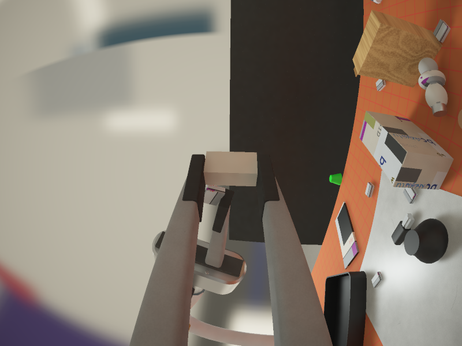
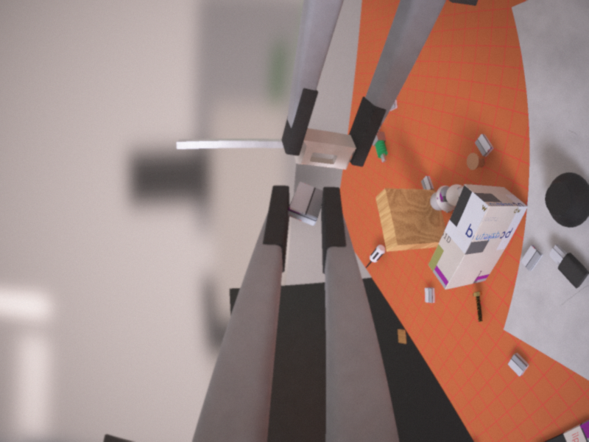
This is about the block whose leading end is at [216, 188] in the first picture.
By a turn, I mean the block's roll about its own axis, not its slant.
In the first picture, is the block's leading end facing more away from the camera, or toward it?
toward

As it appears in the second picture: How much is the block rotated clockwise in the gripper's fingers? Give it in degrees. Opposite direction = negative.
15.2

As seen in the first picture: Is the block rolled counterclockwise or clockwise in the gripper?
counterclockwise
